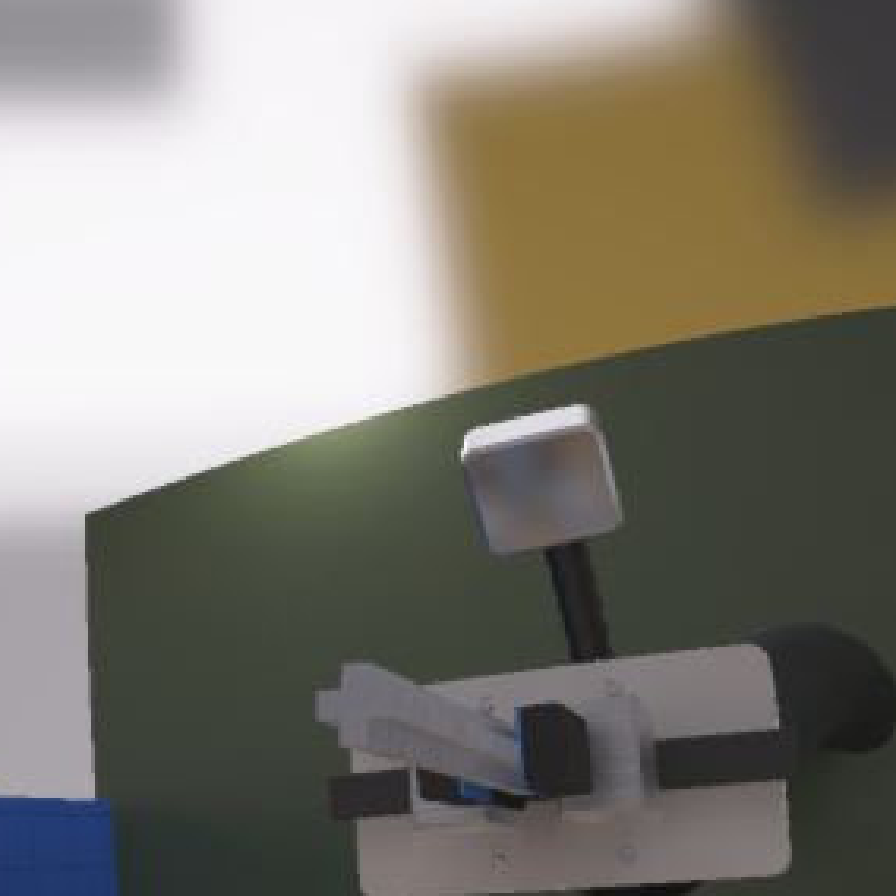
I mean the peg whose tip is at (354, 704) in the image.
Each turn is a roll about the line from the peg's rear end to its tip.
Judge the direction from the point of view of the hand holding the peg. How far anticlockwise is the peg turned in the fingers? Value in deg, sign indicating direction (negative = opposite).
6
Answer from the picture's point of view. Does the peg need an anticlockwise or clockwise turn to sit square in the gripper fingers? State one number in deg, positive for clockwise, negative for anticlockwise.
-6
